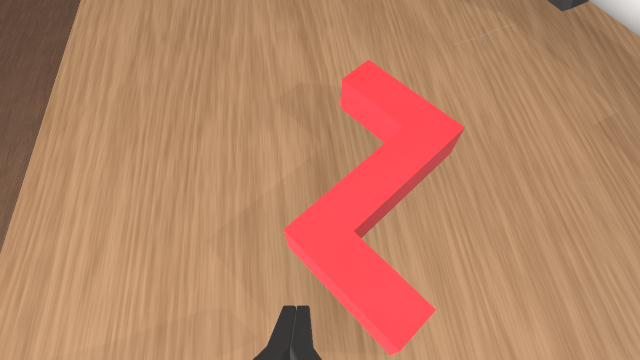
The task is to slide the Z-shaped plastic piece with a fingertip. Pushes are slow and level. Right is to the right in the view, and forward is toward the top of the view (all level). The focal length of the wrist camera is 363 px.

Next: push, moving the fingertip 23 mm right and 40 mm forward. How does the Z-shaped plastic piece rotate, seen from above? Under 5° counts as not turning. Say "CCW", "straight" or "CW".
straight

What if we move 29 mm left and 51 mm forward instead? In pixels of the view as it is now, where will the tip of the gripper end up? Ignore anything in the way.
(229, 188)

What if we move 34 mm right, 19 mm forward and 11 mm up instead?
(396, 258)

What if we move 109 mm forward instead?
(303, 82)

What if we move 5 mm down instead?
(297, 324)

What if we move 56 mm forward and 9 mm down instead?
(302, 188)
